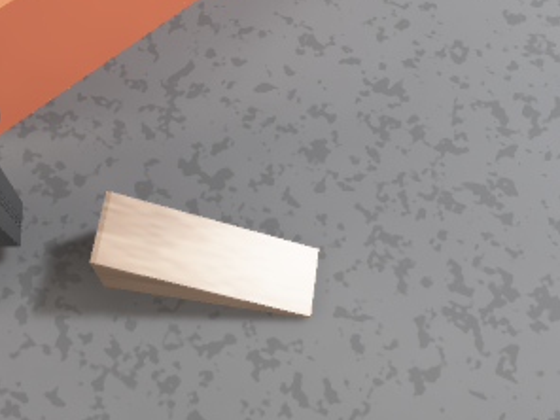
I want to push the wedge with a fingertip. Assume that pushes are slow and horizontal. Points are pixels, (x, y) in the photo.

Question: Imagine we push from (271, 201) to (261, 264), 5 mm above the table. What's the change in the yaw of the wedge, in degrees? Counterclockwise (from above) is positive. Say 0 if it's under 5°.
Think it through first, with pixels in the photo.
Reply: In the photo, it goes mostly down.
The center of mass is at (183, 256). Projected to the push's height, it's at (184, 260).
The push's line passes right of the center of mass.
Pushing down, right of the center of mass, turns it clockwise.
Answer: -26
